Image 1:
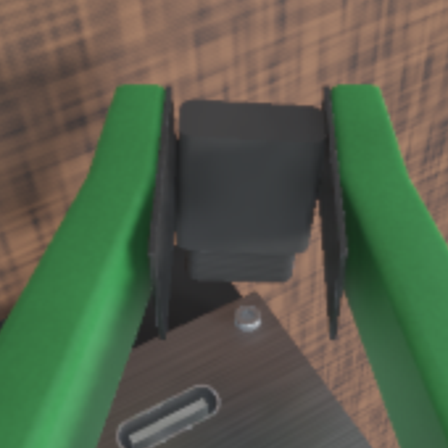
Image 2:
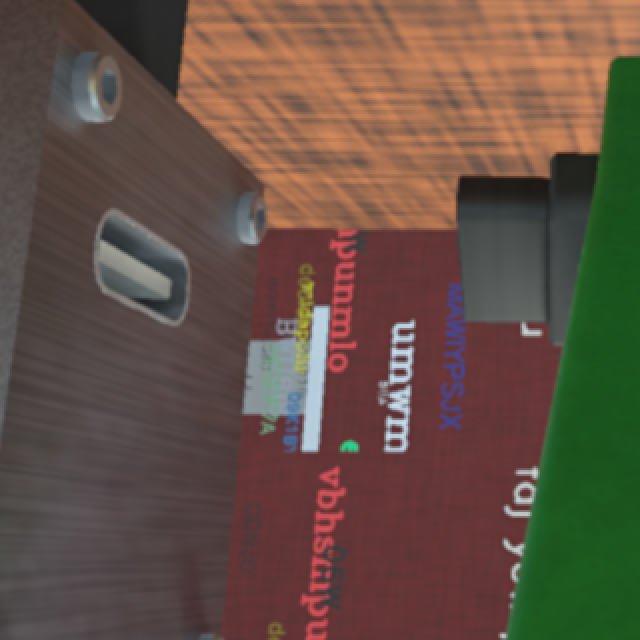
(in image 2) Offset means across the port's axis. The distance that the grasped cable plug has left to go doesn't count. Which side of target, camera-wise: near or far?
Far.
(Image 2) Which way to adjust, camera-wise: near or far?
Near.
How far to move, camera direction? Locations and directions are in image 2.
20.0 mm toward the camera.
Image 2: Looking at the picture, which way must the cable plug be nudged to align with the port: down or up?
Down
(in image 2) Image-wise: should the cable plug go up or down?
Down
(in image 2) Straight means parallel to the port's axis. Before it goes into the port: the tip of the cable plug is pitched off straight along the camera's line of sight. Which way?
Toward the lens
